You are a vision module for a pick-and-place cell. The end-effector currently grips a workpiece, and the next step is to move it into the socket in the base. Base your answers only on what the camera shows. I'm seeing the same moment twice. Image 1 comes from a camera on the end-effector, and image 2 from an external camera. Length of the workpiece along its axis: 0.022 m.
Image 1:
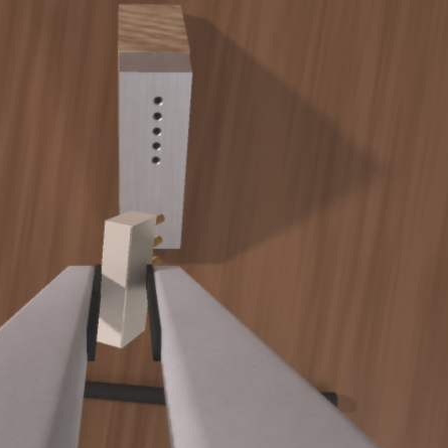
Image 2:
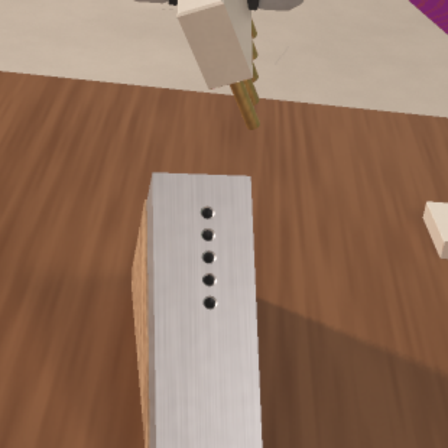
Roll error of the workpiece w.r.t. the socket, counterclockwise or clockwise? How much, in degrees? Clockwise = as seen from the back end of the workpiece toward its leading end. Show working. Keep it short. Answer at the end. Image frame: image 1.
Across its leading end, its midline runs from (151, 304) to (161, 214)
Matched to the socket, that would run from (151, 304) to (161, 214)
So it's rolled about 0°
Answer: 0°

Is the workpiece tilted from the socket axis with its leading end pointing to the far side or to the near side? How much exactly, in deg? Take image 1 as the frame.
25° to the far side

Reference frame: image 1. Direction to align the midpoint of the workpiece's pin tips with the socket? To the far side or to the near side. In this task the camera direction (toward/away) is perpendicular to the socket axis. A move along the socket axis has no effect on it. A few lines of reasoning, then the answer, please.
Image 1: leading end at (156, 260), socket at (157, 131)
Image 2: leading end at (252, 78), socket at (208, 257)
Let g be the gap along the axis, d the offset away from image 1's camera, and s the offset to the right in image 1
s ≈ -2.7 mm
In image 1 it looks 29.0 mm out along the axis: 0.46 g + 0.89 d + 0.01 s = 29.0
In image 2 it looks 26.7 mm out along the axis: 0.37 g - 0.83 d + 0.42 s = 26.7
Solving: g = 68.7 mm, d = -2.9 mm
Answer: far side

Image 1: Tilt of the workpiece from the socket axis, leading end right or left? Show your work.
Leading end at (156, 260)
20 mm back along its center line: (118, 283)
If it were straight, that would be at (160, 319)
The difference has a component of 38.8 px left
At about 4.8 px/mm, that's 38.8 / 4.8 = 8.1 mm
Its back end leans asin(8.1 / 20) = 24° that way, so its leading end points right
Answer: right

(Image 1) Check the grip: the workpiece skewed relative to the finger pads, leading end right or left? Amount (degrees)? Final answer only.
26° right
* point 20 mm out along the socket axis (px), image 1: (159, 164)
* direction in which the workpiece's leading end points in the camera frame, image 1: [0.42, -0.28, 0.86]
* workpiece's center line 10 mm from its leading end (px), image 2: (230, 23)
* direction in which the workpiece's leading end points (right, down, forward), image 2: [0.32, 0.56, 0.76]
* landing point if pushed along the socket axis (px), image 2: (194, 246)
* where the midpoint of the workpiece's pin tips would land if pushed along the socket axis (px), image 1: (147, 124)

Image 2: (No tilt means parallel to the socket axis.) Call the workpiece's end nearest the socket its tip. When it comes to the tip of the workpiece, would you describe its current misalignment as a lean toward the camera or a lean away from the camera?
Toward
